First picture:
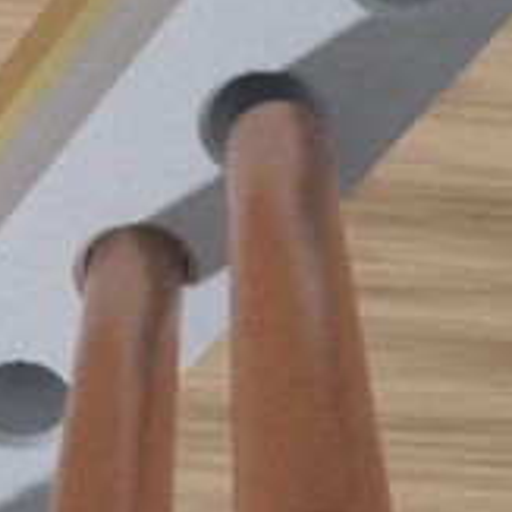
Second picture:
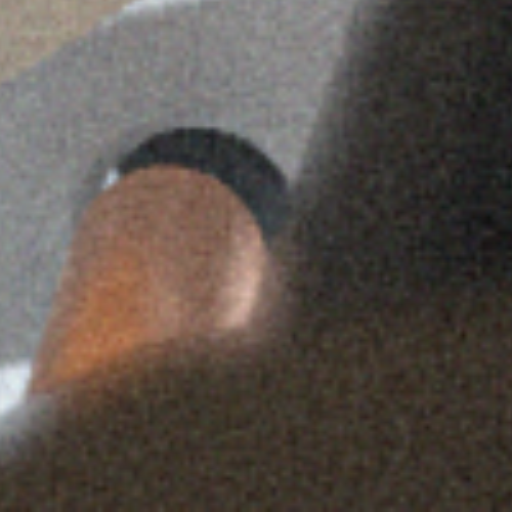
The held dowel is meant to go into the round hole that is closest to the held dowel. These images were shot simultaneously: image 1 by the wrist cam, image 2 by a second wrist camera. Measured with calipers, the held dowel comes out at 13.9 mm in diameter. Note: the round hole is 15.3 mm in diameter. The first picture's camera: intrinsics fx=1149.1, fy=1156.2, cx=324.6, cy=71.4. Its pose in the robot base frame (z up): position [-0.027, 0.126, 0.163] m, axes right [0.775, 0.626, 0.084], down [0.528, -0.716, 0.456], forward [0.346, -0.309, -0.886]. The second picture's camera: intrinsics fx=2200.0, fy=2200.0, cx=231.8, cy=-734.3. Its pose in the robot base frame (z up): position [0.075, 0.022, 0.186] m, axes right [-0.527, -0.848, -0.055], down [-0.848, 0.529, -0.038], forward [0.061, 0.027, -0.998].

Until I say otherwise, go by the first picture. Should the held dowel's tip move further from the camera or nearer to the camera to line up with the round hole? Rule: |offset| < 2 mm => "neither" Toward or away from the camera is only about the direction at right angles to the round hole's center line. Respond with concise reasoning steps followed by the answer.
The first picture: tip at x=278, y=142, round hole at x=264, y=124
The second picture: tip at x=168, y=260, round hole at x=196, y=241
Let g be the gap along the axis, d the offset away from the first picture's camera, and s the offset to the right in the first picture
s ≈ 1.7 mm
In the first picture it looks 2.5 mm out along the axis: 0.5 g + 0.87 d - 0.01 s = 2.5
In the second picture it looks 1.6 mm out along the axis: 0.38 g - 0.92 d - 0.1 s = 1.6
Solving: g = 4.9 mm, d = 0.1 mm
Answer: neither
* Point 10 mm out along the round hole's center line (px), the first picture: x=266, y=162
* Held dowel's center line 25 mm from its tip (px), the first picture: x=288, y=253
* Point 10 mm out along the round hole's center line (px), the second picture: x=185, y=300
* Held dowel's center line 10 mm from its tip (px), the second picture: x=156, y=322
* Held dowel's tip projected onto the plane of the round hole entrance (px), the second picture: x=174, y=232
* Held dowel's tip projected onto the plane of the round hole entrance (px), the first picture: x=276, y=124
